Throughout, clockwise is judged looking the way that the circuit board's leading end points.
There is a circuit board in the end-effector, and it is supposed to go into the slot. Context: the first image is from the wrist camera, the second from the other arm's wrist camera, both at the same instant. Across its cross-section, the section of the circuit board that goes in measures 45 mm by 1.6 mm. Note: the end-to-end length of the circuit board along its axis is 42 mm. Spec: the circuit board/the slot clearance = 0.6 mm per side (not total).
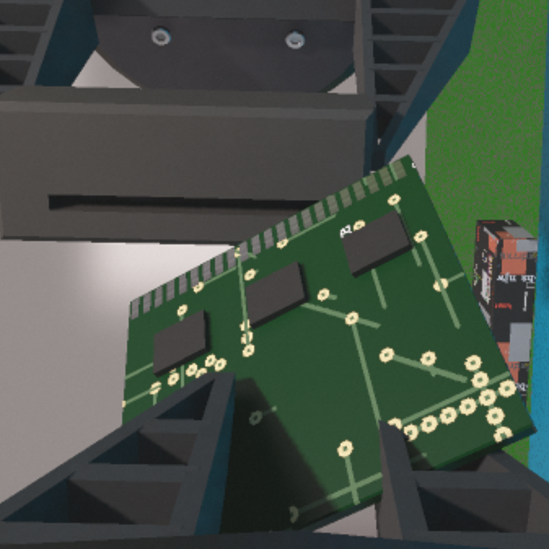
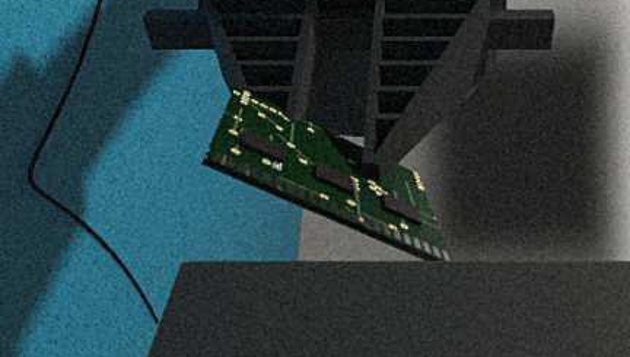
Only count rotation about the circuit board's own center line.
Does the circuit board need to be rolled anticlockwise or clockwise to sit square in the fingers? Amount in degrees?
clockwise, 30.2°

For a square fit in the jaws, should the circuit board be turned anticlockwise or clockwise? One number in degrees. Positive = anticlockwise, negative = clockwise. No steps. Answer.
-30.2
